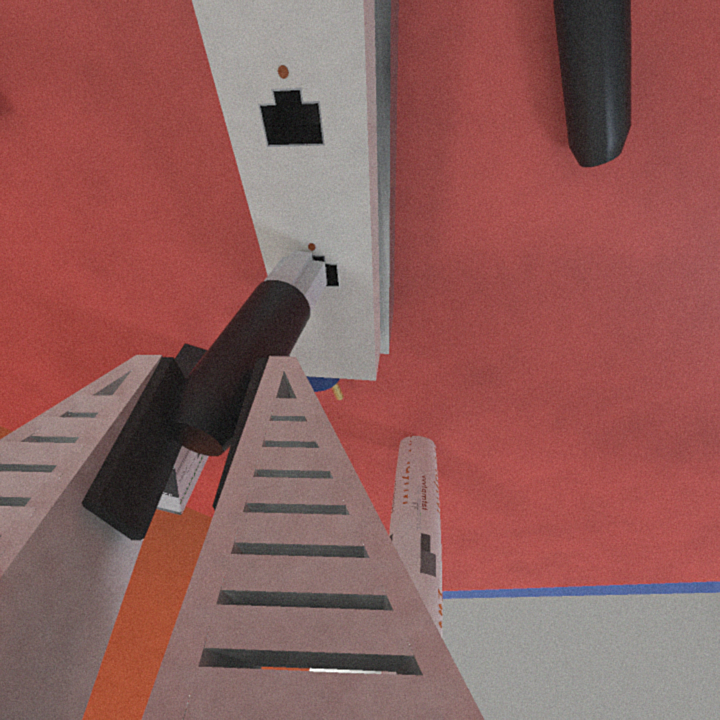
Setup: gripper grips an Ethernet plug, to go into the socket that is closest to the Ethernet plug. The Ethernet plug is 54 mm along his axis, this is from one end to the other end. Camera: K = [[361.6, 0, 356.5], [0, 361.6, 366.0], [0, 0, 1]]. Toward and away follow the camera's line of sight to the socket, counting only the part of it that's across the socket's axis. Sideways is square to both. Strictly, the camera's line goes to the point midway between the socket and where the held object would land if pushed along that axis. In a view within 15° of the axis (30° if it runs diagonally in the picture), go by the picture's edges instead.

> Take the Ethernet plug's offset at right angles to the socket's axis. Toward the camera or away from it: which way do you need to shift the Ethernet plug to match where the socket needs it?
Away
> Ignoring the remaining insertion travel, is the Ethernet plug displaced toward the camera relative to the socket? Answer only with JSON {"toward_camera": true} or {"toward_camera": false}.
{"toward_camera": true}
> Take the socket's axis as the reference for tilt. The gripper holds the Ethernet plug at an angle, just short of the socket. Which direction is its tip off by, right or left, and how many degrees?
Right, 6.1 degrees
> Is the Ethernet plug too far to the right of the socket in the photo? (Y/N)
N
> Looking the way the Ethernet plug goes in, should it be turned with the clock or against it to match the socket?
Against it
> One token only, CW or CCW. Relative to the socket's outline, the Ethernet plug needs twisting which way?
CCW
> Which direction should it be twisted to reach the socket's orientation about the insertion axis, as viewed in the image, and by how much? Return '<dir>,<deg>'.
counterclockwise,2.6
